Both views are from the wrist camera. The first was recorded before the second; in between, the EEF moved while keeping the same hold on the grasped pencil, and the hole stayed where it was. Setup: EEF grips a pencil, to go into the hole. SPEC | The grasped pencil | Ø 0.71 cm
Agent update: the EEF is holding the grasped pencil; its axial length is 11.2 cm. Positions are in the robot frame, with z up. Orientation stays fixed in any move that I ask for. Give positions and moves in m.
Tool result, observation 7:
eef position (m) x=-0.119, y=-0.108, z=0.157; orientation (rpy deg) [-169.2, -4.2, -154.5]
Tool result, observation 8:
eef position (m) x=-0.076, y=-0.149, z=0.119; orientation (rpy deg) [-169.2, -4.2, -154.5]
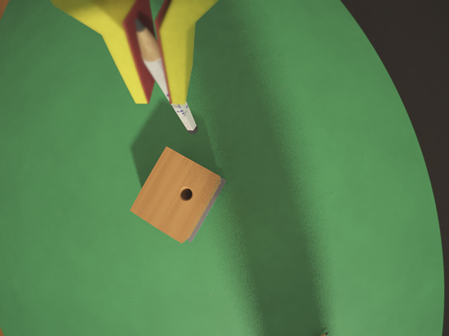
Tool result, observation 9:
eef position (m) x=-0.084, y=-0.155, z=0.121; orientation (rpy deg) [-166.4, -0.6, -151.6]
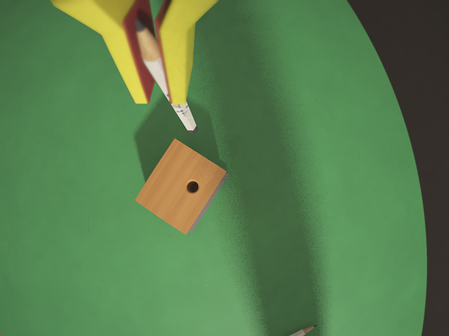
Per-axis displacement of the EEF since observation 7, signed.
x=0.035, y=-0.047, z=-0.036

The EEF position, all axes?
x=-0.084, y=-0.155, z=0.121

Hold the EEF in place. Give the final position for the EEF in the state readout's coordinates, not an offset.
x=-0.084, y=-0.155, z=0.121
